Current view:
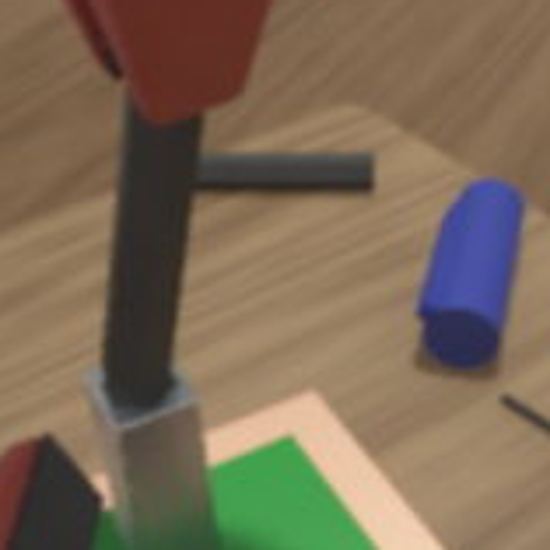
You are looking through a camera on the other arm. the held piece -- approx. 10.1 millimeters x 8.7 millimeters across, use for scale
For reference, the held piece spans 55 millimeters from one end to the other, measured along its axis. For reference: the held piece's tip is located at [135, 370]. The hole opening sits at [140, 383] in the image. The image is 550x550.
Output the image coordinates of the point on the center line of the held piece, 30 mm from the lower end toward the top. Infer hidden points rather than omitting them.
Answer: [156, 174]

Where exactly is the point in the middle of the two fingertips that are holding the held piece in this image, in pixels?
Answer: [169, 85]

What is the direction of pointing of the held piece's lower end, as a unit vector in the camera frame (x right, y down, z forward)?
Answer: [-0.19, 0.83, 0.52]

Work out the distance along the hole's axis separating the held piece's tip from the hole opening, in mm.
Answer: 3 mm

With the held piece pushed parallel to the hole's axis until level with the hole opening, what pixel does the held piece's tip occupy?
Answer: [137, 385]

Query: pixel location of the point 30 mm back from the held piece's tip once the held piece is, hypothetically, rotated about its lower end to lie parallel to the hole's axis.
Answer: [99, 182]

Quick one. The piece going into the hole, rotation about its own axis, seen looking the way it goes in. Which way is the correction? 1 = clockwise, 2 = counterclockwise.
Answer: 2

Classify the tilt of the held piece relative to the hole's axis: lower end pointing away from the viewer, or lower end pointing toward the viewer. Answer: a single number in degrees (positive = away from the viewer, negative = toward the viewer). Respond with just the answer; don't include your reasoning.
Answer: -2

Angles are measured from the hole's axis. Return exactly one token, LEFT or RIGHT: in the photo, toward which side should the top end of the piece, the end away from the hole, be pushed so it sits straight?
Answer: LEFT

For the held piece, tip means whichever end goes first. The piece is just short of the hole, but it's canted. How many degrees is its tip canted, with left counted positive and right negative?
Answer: +13°
